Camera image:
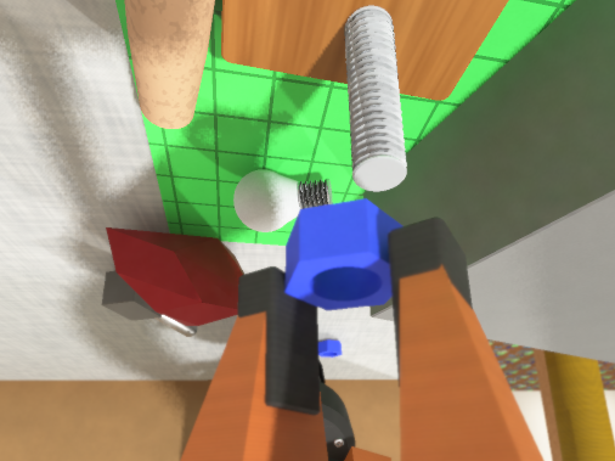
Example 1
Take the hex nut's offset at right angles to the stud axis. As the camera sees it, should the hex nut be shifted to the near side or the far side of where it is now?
the far side
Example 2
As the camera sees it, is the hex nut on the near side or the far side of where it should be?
the near side
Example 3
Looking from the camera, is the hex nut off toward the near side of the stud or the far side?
Near side
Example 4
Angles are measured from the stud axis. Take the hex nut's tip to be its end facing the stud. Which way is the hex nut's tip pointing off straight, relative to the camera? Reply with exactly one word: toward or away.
away
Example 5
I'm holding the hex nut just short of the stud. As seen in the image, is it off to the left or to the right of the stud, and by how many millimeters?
To the left, 8 mm
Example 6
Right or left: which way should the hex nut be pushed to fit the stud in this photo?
It should be pushed to the right.
